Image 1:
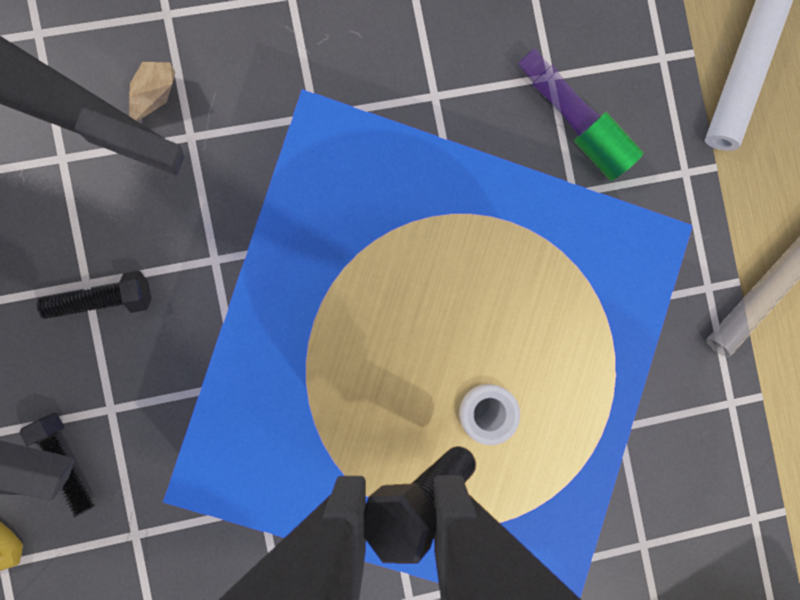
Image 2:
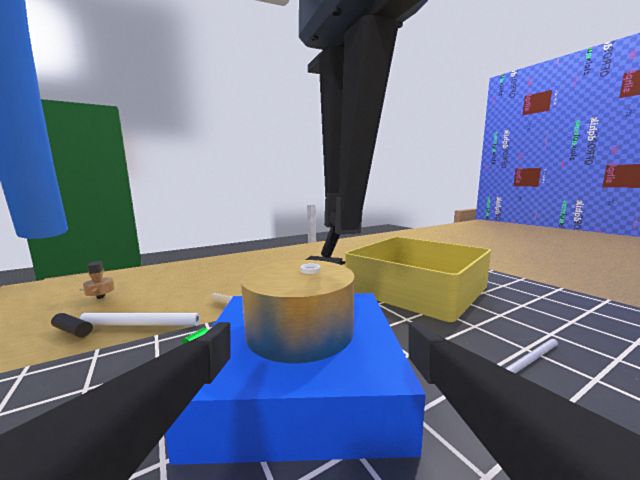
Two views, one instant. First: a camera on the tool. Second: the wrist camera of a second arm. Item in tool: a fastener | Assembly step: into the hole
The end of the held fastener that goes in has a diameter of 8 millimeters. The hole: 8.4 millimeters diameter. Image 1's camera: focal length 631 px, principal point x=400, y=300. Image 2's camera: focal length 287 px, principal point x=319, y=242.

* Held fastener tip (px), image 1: x=460, y=462
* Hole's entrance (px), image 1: x=491, y=415
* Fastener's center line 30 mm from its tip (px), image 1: x=404, y=517
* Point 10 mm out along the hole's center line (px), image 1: x=501, y=422
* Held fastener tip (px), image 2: x=325, y=254
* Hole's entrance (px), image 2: x=310, y=266
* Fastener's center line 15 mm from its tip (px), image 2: x=332, y=238
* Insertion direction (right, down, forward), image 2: [0.01, 0.98, 0.21]
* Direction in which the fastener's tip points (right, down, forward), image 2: [-0.28, 0.74, 0.61]
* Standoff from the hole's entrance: 10.2 mm
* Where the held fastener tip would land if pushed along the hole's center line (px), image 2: x=326, y=268
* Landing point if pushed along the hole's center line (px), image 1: x=453, y=452
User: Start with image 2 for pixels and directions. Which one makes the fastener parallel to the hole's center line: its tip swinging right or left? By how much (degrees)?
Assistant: Right, 17°
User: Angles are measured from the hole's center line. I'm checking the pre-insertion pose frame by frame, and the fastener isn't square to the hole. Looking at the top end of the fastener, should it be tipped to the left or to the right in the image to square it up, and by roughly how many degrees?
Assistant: To the left, about 17°
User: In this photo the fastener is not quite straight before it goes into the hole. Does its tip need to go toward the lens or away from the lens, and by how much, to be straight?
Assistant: Toward the lens, 27°
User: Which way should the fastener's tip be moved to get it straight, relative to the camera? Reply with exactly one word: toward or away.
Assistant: toward
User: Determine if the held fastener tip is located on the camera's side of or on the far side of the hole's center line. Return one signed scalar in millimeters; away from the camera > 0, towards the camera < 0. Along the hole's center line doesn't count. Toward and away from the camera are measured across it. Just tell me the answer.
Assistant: -6.3
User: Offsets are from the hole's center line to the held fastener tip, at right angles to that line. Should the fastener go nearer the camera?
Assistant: No
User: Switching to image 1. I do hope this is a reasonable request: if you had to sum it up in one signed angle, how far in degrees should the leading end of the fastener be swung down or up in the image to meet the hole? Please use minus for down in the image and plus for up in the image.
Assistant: -8°
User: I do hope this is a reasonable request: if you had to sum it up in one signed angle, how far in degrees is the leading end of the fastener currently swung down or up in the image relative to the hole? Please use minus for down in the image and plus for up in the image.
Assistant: +8°
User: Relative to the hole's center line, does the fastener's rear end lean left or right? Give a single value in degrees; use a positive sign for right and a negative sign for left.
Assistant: -30
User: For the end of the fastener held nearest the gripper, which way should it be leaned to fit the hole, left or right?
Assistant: right
